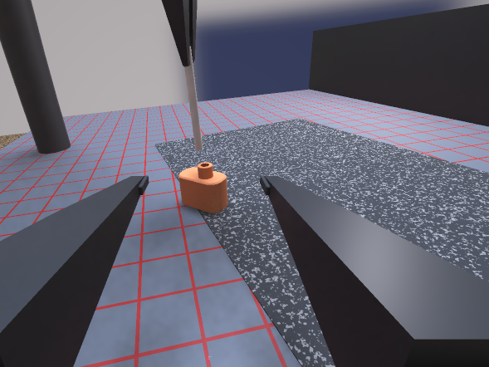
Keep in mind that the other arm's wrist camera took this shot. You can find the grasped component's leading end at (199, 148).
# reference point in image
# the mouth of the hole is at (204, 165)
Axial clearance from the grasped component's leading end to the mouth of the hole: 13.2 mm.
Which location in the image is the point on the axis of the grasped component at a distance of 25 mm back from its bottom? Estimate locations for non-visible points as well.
(196, 126)
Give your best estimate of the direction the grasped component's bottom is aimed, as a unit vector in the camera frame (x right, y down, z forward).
[0.11, 0.85, 0.52]
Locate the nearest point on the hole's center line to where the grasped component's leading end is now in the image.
(203, 152)
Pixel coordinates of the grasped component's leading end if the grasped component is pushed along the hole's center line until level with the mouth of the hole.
(200, 160)
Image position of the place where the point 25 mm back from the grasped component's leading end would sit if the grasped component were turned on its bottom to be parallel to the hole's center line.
(197, 125)
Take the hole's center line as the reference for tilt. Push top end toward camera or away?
away
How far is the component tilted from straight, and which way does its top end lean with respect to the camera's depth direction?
7 degrees, top end toward the camera
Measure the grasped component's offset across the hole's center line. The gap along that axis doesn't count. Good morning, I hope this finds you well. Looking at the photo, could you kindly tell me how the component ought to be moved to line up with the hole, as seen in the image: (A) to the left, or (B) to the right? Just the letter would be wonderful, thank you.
B
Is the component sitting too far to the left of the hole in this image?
Yes
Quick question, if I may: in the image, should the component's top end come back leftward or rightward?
It should come back 2° rightward.
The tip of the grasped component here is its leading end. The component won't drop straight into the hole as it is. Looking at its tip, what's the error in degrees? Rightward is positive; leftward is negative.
+2°
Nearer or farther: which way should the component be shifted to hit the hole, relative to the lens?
Nearer
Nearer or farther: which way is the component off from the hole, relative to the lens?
Farther
